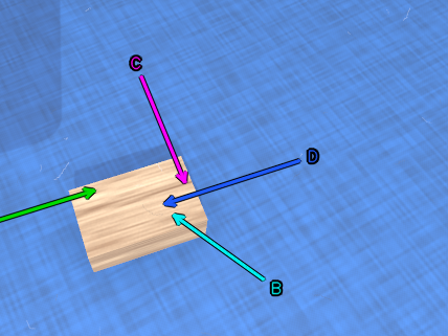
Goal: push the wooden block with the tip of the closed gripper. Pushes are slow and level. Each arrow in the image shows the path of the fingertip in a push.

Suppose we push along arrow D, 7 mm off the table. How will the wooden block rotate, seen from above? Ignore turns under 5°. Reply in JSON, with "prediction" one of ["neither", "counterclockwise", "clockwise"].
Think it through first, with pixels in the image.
The push goes from (299, 160) to (165, 203).
In the image, it goes mostly left.
The center of mass is at (138, 213).
The push's line passes through the center of mass.
Pushing left, through the center of mass, slides it with almost no turn.
Answer: {"prediction": "neither"}
